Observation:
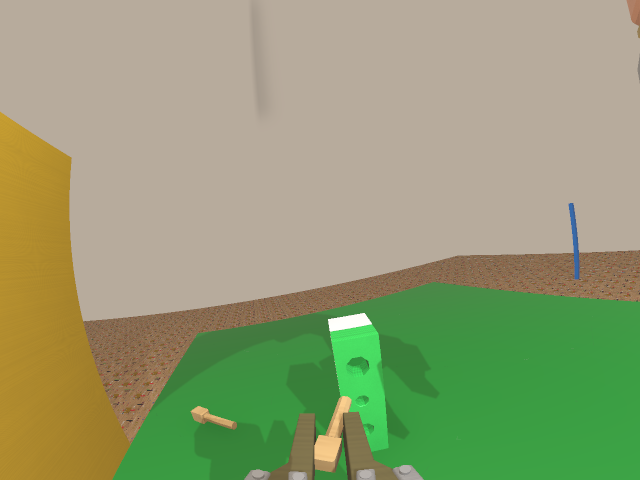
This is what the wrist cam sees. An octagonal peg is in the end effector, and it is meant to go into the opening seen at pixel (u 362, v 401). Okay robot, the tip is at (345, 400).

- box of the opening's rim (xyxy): [355, 395, 368, 406]
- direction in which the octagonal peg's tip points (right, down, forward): [0.28, -0.11, 0.95]
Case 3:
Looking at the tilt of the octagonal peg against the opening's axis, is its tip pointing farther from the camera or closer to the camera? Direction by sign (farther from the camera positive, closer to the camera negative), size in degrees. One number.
-4
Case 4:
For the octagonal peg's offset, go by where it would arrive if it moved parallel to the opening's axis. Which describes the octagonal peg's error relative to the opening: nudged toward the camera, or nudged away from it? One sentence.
It's nudged toward the camera.
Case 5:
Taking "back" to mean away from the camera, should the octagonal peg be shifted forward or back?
back
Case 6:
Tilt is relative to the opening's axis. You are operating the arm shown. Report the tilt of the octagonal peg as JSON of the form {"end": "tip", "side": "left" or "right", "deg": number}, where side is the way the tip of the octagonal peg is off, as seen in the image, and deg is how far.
{"end": "tip", "side": "right", "deg": 18}
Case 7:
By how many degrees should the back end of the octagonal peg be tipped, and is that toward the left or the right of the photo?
18°, toward the right.
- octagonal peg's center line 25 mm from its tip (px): (335, 428)
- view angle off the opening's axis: 36°
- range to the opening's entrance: 17.4 cm
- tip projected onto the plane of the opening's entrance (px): (344, 397)
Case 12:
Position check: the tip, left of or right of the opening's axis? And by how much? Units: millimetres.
9.8 mm left
